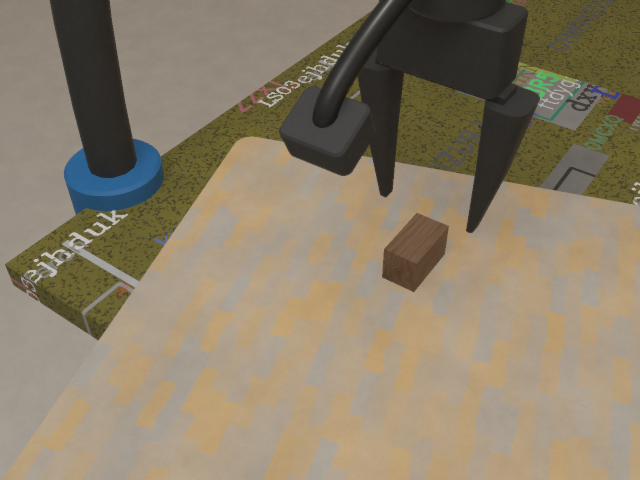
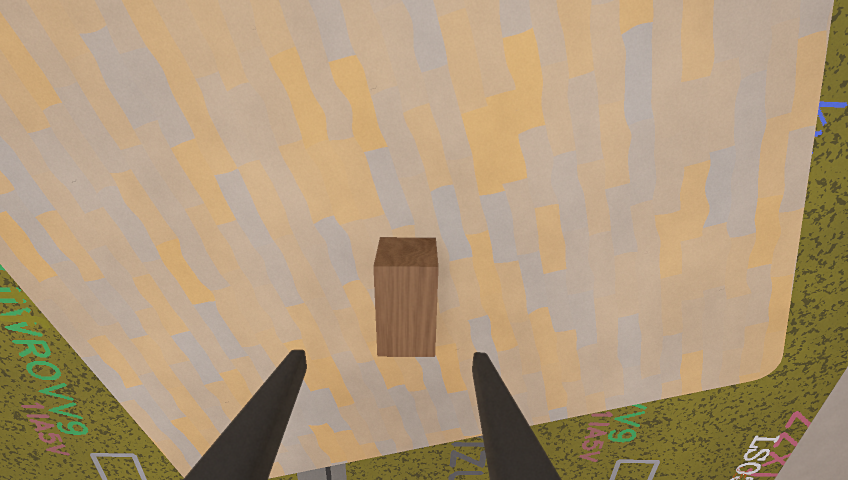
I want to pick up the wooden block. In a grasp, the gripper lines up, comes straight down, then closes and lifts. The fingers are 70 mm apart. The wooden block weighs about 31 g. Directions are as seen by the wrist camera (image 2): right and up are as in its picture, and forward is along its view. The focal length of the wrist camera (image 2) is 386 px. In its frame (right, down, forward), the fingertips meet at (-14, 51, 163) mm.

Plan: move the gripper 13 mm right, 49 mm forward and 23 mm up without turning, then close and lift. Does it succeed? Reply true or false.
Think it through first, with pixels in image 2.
Open fingertips: (357, 289) and (485, 291)
Their height above the table: 8 mm
Way in: clear.
The fingers overlap it by 25 mm from their tips.
Width at the pads: 29 mm
Once gripped, the pads press on it head-on.
Weight: about 31 g
Center of mass: (407, 296), 2 mm horizontally from the middle of where it's gripped
The pads can hold that.
Answer: true

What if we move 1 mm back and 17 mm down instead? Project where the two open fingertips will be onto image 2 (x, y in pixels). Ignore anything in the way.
(305, 400) and (473, 402)

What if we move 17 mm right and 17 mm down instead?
(347, 401) and (513, 403)

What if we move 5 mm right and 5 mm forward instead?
(321, 355) and (482, 358)

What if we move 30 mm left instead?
(234, 359) and (401, 361)

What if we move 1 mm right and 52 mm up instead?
(307, 235) and (474, 238)

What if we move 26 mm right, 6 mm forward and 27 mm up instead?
(369, 292) and (529, 295)
